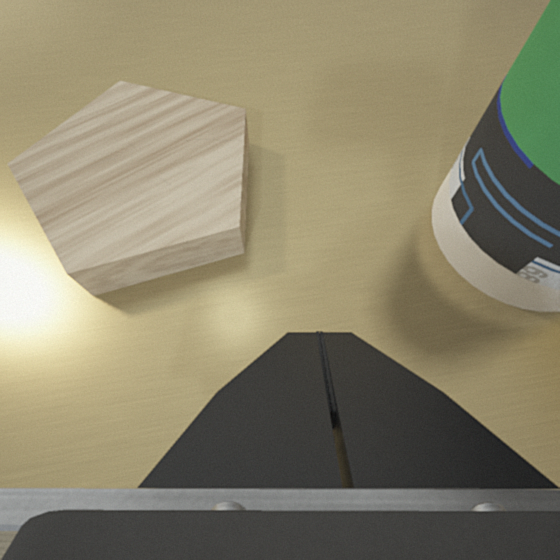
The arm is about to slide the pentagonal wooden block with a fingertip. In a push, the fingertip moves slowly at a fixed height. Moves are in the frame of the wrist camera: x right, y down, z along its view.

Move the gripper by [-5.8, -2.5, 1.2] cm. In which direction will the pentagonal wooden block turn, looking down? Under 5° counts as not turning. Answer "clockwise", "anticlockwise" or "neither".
clockwise
